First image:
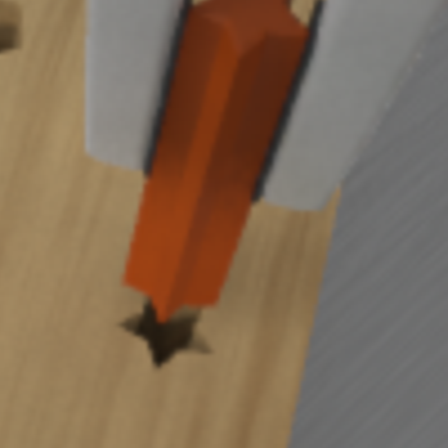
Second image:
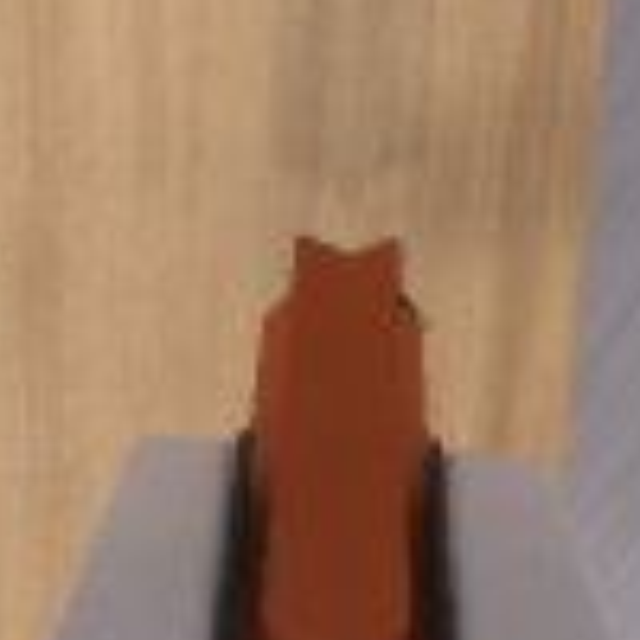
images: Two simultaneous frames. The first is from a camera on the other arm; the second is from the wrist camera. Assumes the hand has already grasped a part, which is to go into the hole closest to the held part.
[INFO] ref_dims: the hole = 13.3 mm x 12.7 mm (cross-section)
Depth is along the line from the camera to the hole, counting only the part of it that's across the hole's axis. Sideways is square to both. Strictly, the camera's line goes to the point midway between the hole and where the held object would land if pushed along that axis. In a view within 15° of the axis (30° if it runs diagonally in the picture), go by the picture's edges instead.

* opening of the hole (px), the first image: (168, 325)
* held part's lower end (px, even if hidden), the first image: (171, 284)
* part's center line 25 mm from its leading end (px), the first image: (201, 181)
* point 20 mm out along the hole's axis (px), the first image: (198, 254)
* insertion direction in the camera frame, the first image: [0.01, 0.49, 0.87]
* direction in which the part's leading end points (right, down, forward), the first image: [0.05, 0.51, 0.86]
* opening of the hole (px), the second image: (355, 302)
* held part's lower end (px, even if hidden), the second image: (342, 294)
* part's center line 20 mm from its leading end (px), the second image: (339, 406)
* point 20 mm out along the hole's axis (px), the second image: (366, 413)
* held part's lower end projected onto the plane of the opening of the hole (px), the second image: (340, 267)
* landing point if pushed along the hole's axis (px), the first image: (163, 303)

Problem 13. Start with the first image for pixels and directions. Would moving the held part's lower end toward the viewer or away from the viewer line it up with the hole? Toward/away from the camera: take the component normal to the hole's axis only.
toward

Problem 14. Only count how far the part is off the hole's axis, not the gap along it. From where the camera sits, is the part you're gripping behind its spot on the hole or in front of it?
Behind

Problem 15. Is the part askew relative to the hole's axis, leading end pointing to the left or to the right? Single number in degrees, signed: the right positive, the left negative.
2.7

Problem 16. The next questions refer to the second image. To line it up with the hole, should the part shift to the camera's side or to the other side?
the other side

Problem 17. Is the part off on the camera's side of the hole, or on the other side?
the camera's side

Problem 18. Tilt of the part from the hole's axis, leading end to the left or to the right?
right

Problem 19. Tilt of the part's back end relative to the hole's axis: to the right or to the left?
left
